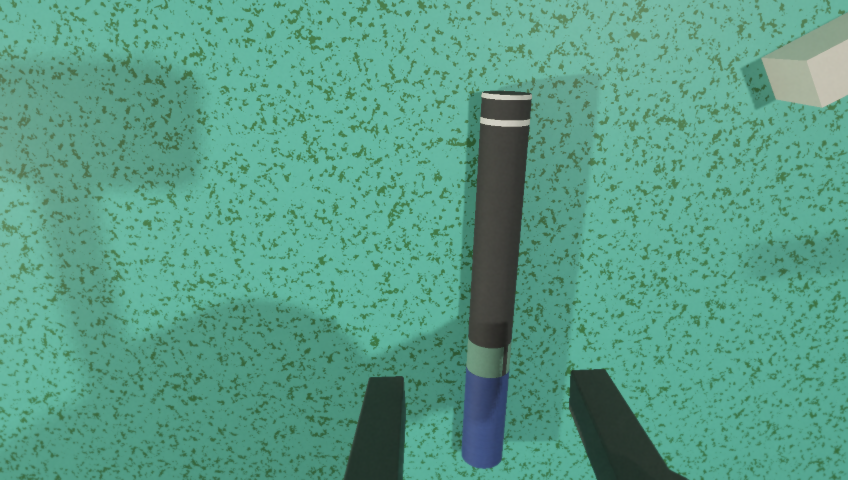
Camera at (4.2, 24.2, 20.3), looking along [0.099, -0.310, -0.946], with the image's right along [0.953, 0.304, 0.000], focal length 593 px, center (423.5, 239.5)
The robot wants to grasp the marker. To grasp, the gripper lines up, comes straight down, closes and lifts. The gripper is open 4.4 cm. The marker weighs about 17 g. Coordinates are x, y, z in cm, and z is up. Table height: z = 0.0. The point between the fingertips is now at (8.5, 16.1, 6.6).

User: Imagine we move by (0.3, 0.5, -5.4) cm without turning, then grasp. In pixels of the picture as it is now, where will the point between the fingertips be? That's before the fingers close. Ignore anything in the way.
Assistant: (484, 297)

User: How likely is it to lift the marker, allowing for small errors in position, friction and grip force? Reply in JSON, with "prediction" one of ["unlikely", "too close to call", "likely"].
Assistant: {"prediction": "too close to call"}
